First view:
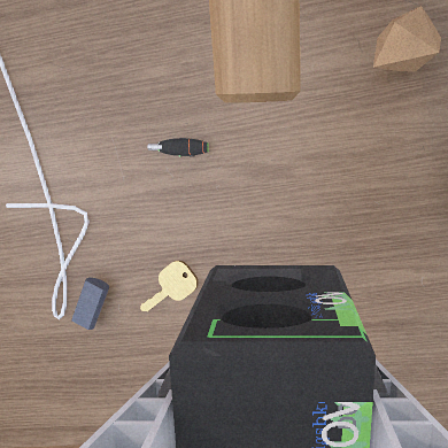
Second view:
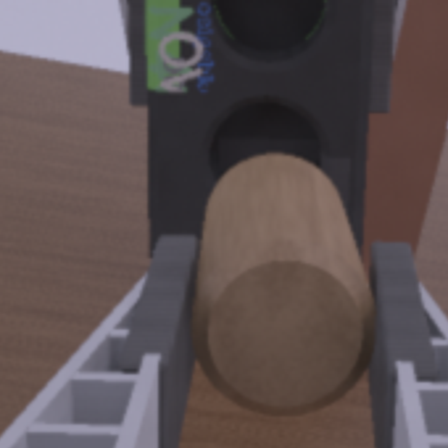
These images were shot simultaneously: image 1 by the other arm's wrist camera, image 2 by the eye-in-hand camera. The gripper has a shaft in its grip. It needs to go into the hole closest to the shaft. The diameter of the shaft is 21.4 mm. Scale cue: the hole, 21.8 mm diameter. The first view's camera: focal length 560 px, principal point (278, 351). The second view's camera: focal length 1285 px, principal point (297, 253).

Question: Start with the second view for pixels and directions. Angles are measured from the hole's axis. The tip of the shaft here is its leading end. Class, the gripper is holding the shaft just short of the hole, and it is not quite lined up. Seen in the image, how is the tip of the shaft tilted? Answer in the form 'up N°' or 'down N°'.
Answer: down 4°
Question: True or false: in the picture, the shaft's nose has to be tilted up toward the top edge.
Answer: True
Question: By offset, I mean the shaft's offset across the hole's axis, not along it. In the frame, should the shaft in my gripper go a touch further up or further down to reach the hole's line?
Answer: down
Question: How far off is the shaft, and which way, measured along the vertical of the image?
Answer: 2.4 mm toward the top
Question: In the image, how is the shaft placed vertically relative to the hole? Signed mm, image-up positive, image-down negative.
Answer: +2.4 mm
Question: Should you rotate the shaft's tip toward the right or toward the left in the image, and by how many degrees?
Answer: Toward the right, 2°
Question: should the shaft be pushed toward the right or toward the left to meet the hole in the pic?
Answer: toward the left
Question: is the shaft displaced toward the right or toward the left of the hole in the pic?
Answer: toward the right
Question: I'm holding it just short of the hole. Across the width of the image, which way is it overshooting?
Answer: To the right.
